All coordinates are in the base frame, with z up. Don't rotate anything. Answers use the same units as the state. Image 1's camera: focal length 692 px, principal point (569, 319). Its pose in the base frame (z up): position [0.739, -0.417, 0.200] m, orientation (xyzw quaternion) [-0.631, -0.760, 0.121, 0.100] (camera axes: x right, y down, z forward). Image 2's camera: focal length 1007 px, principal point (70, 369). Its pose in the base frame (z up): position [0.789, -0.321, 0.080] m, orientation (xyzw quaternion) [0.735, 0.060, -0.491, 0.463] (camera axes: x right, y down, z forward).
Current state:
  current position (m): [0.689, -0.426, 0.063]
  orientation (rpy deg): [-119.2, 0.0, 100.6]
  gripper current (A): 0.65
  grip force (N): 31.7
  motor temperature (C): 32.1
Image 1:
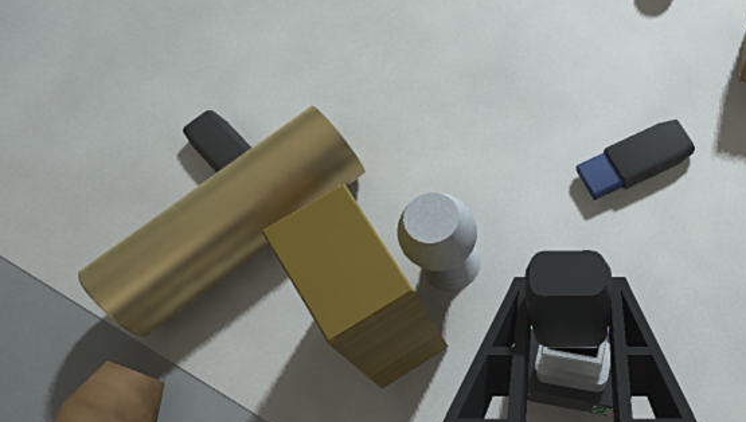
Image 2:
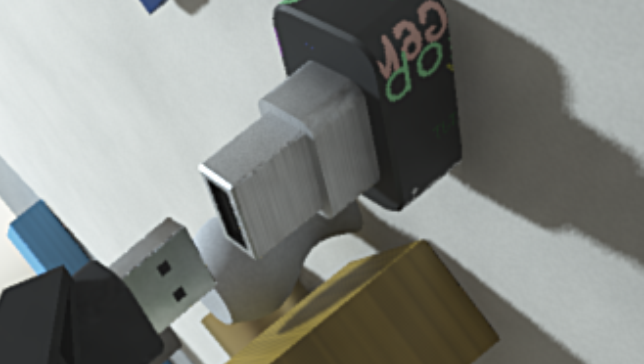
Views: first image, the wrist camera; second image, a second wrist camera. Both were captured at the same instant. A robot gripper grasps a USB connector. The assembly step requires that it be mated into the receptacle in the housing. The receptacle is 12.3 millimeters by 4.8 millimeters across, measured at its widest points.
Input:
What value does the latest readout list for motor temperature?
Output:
32.1 C

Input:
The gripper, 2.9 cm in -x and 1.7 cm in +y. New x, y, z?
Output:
[0.660, -0.409, 0.063]

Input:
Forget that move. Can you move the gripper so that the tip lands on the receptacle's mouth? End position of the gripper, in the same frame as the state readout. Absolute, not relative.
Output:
[0.688, -0.426, 0.056]
